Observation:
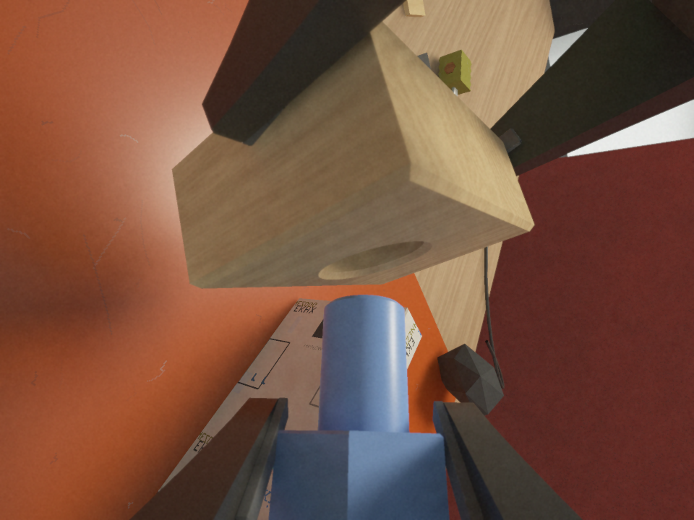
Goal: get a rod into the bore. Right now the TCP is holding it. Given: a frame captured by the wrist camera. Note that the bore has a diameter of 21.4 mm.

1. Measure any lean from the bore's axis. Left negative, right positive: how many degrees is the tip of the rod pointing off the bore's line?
14°
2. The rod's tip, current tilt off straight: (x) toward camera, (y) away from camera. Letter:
y
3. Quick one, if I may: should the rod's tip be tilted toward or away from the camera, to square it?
Toward
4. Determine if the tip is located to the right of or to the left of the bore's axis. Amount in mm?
left, 4.6 mm
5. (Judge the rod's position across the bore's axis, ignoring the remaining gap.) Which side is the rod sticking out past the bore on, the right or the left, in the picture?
left
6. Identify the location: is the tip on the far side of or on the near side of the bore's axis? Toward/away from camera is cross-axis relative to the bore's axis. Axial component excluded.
far side
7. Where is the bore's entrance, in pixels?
(375, 262)
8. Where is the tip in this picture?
(364, 306)
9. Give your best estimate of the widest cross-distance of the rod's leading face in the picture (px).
71 px
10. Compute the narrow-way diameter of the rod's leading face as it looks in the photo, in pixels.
22 px
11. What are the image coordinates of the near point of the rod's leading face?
(361, 294)
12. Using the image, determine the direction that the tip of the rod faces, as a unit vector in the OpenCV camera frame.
[0.02, -0.91, 0.42]
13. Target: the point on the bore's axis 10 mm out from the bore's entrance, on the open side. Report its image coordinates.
(387, 309)
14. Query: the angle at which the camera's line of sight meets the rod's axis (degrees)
72 deg
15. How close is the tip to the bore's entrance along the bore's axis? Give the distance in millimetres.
8.0 mm
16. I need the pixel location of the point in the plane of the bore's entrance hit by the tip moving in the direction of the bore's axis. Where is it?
(354, 270)
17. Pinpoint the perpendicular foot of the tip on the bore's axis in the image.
(385, 299)
